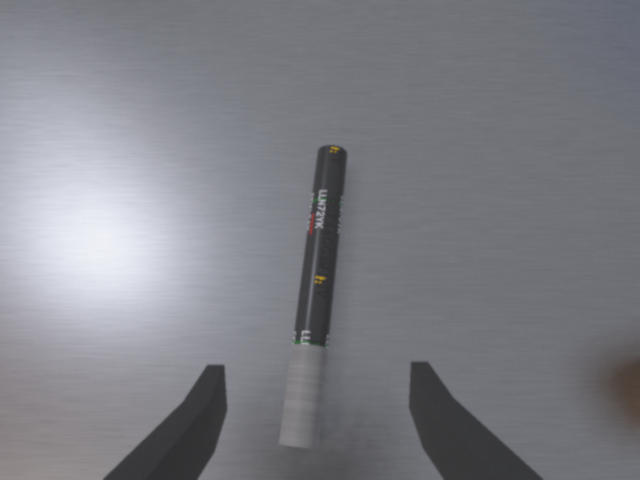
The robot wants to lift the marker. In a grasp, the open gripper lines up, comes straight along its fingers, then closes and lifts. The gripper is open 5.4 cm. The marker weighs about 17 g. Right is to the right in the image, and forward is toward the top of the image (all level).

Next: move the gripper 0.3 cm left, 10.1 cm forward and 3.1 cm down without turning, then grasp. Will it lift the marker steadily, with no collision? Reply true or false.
false

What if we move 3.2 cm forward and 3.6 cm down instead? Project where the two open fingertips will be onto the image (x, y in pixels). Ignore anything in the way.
(249, 306) and (386, 304)

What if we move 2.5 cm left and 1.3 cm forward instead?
(147, 344) and (325, 341)

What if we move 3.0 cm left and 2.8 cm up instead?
(75, 381) and (305, 378)

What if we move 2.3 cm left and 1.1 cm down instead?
(159, 389) and (330, 386)

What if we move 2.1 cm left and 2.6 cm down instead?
(179, 391) and (334, 389)

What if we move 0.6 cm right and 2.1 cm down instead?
(255, 390) and (415, 388)
